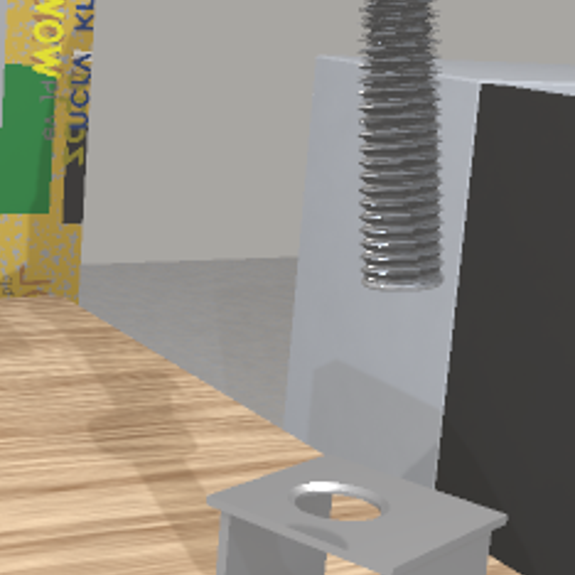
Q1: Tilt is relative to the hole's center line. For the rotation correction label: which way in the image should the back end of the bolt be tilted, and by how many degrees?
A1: Right, 6°

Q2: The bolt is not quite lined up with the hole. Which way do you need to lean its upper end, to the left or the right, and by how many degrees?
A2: To the right, 6°

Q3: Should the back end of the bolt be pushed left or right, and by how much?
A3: Right, 6°

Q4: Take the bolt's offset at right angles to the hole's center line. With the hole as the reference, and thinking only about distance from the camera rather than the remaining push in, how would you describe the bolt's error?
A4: Closer to the camera than the target

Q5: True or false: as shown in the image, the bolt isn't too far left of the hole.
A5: True

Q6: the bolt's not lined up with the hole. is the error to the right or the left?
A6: to the right

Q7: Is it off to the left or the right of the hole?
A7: right
